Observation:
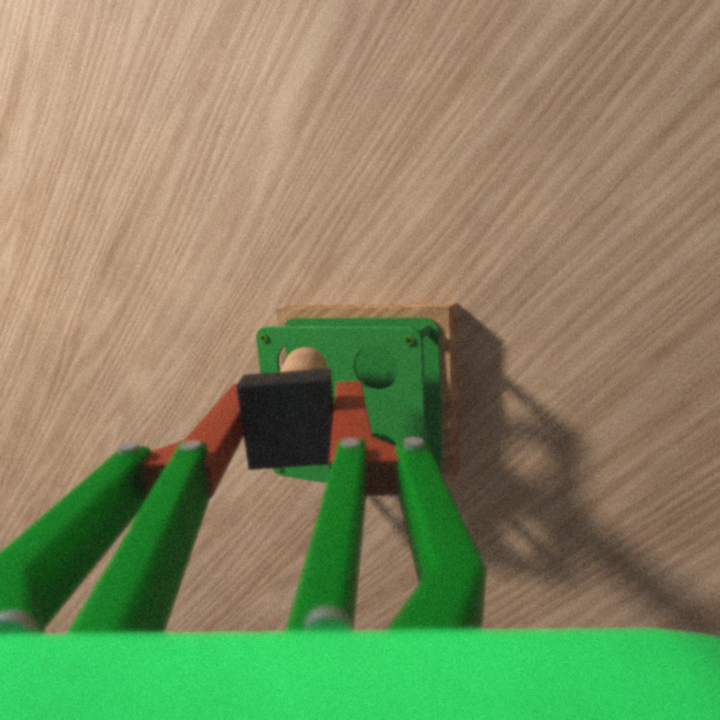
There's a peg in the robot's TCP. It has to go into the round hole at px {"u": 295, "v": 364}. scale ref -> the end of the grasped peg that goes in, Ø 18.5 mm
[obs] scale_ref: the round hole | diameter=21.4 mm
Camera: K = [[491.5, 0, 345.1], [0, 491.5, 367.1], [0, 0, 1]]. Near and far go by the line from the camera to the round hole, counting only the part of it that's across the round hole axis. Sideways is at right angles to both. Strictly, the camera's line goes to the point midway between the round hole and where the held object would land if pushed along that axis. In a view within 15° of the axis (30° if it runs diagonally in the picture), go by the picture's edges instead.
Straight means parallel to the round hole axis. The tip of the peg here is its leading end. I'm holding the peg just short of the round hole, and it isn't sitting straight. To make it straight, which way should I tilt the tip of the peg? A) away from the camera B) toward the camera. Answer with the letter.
B

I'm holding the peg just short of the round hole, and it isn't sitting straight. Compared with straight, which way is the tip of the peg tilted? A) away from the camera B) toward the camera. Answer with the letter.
A

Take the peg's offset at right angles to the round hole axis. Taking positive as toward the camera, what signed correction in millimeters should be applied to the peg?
-22.3 mm

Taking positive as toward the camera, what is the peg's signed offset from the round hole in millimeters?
+22.3 mm

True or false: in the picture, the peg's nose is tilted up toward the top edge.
True
